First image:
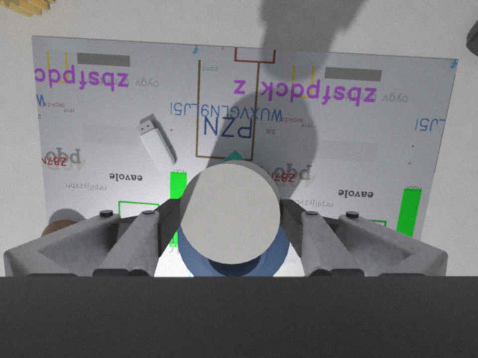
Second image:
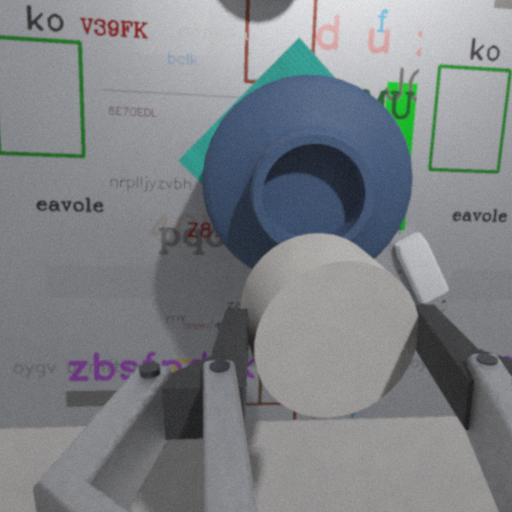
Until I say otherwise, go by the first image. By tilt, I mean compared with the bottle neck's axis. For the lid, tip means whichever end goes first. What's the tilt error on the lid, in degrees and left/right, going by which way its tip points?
10° right
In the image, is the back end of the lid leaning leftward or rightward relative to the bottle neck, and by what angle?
Leftward, 10°
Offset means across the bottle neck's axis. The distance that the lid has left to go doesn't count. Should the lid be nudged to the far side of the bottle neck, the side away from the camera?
Yes
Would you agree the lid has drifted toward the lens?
Yes
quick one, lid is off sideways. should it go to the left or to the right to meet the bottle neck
to the left
